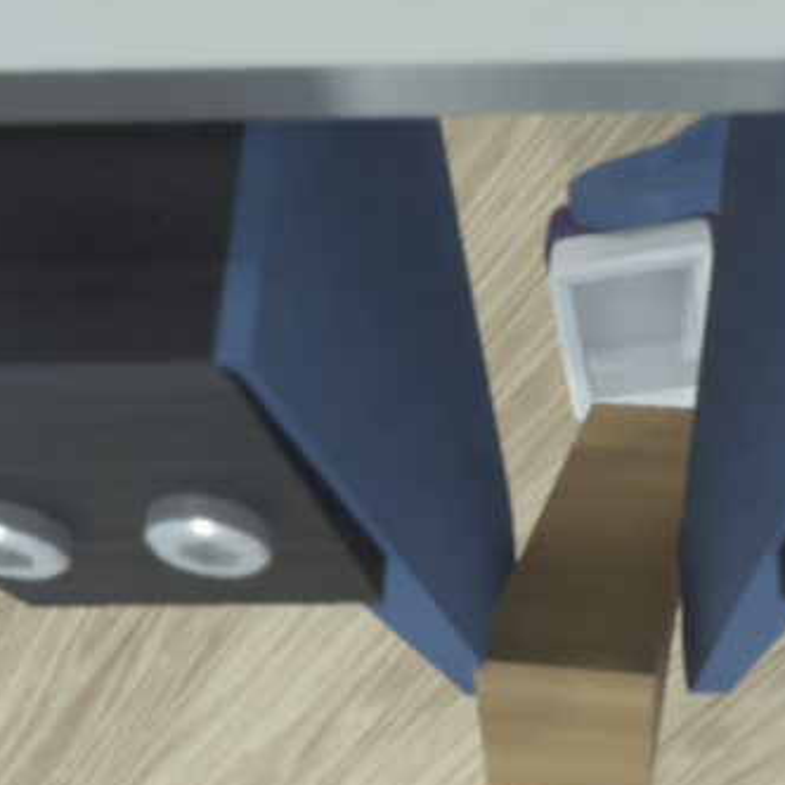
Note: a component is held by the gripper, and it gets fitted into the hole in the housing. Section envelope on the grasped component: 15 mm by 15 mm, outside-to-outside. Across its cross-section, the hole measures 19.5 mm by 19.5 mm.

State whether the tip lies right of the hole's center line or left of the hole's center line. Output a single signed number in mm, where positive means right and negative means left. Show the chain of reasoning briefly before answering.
Tip at (644, 457), hole at (638, 341)
Gap along the axis ≈ 29.1 mm
Pushed straight in, it lands at (642, 361)
Its miss has a component of 4.1 px right
Scale that way ≈ 6.07 px/mm
Offset = 4.1 / 6.07 = 0.7 mm
Final answer: +0.7
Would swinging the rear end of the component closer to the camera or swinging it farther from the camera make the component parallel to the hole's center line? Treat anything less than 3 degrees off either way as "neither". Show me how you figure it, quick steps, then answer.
If it were straight, the component would be seen about 31° from end-on
It's seen about 22° from end-on
Its rear end leans 31 - 22 = 9° closer to the camera, so its tip points farther from the camera
Final answer: Farther
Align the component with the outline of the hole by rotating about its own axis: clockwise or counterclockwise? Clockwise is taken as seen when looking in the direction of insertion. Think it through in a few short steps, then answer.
Across its tip, its midline runs from (592, 454) to (696, 460)
Matched to the hole, that would run from (593, 461) to (696, 452)
So it's rolled about 9° clockwise
Final answer: Counterclockwise
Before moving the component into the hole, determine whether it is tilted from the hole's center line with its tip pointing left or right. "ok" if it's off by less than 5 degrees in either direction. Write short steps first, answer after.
Tip at (644, 457)
50 mm back along its center line: (588, 654)
If it were straight, that would be at (647, 719)
The difference has a component of 56.5 px left
At about 9.88 px/mm, that's 56.5 / 9.88 = 5.7 mm
Its rear end leans asin(5.7 / 50) = 7° that way, so its tip points right
Final answer: Right
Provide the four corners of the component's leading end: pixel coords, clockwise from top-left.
(592, 401), (700, 407), (692, 509), (592, 502)
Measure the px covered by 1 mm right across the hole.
6.1
